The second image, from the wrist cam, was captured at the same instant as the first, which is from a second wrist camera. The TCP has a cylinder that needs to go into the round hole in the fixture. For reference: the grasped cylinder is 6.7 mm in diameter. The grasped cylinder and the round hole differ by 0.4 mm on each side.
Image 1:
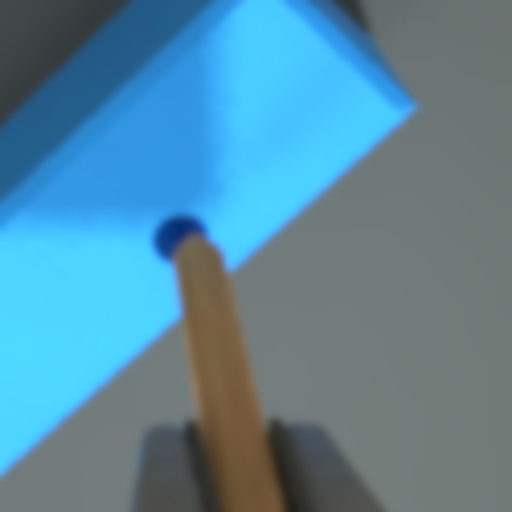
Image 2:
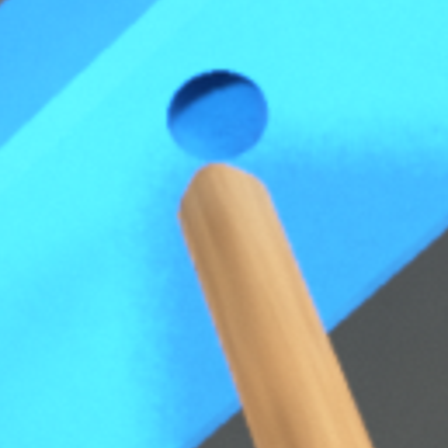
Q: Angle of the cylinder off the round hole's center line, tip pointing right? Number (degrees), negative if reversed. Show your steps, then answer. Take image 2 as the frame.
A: Tip at x=214, y=184
30 mm back along its center line: x=297, y=405
If it were straight, that would be at x=272, y=405
The difference has a component of 24.2 px right
At about 15.98 px/mm, that's 24.2 / 15.98 = 1.5 mm
Its tail end leans asin(1.5 / 30) = 3° that way, so its tip points left
Final answer: -3
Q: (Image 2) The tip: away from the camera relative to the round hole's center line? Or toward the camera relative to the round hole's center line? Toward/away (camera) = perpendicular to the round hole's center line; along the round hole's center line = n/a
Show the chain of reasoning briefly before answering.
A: Image 2: tip at x=214, y=184, round hole at x=217, y=115
Image 1: tip at x=195, y=247, round hole at x=180, y=240
Let g be the gap along the axis, d the offset away from image 2's camera, and s the offset to the right in image 2
s ≈ -1.5 mm
In image 2 it looks 4.7 mm out along the axis: 0.46 g + 0.89 d + 0.01 s = 4.7
In image 1 it looks 1.3 mm out along the axis: 0.48 g - 0.88 d - 0.03 s = 1.3
Solving: g = 6.3 mm, d = 2.0 mm
Final answer: away
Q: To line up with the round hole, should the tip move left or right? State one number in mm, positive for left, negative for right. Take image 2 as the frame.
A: -1.5
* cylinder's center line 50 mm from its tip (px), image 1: x=241, y=474
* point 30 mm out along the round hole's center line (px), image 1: x=216, y=359
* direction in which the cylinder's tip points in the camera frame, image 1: [0.05, -0.42, 0.91]
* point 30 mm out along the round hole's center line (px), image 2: x=274, y=321
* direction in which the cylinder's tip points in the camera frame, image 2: [-0.06, -0.42, 0.91]
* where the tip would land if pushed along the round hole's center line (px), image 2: x=204, y=144
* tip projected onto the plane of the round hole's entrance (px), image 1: x=188, y=224
